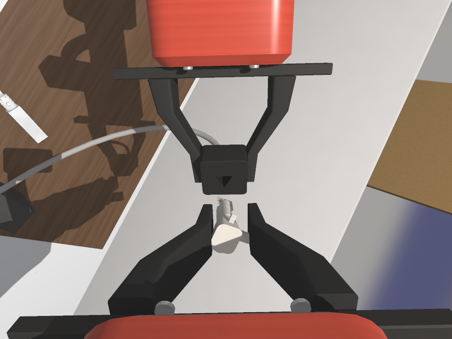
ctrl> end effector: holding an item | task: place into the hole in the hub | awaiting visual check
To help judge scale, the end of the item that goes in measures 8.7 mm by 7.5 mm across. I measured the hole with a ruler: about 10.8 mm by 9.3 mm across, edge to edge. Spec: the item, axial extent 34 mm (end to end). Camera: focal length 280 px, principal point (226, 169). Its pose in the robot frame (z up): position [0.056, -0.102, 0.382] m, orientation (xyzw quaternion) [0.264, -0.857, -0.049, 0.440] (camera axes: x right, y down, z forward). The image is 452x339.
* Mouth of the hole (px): (223, 180)
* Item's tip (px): (222, 202)
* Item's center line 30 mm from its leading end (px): (225, 233)
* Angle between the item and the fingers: 3 degrees

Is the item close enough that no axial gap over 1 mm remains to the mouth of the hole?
No
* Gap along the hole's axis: 18 mm
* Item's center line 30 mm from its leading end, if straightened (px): (221, 249)
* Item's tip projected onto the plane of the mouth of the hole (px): (223, 180)

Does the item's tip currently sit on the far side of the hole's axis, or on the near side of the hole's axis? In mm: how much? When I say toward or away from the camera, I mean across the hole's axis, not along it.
0 mm

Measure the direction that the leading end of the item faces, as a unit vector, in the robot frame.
[-0.56, -0.42, -0.72]

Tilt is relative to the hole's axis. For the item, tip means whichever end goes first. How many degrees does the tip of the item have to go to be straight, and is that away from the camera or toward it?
20°, toward the camera

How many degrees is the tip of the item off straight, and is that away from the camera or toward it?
20°, away from the camera

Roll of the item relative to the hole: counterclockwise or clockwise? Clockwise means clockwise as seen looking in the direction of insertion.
Clockwise

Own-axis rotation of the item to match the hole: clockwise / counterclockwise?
Counterclockwise

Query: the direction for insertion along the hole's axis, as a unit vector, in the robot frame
[-0.34, -0.67, -0.66]

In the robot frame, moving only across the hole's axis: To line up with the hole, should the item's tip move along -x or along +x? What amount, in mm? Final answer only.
0 mm
